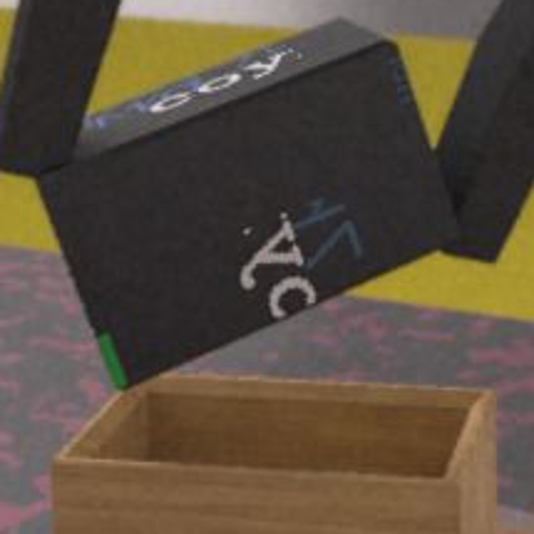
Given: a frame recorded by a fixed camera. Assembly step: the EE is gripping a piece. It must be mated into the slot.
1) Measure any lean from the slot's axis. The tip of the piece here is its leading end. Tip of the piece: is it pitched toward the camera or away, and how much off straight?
Away, 2°
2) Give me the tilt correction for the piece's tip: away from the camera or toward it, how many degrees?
Toward the camera, 2°
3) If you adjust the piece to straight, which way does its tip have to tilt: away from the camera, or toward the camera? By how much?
Toward the camera, 2 degrees
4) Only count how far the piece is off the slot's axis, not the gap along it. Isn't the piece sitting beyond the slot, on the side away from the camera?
No
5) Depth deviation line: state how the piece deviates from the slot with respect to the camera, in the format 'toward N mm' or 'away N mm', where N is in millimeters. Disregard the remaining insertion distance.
toward 3.2 mm
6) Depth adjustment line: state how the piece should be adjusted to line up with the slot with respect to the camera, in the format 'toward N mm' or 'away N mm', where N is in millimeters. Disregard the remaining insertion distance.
away 3.2 mm
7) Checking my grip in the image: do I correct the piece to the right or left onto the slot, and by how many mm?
Right, 0.7 mm
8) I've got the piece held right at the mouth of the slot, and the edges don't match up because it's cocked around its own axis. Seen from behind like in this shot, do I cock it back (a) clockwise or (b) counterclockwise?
a
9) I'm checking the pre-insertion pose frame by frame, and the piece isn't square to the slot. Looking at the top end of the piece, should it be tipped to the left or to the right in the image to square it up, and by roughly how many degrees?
To the right, about 17°
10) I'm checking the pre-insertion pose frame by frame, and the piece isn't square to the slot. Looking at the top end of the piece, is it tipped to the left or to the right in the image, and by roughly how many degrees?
To the left, about 17°
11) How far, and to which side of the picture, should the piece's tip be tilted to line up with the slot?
17° to the left
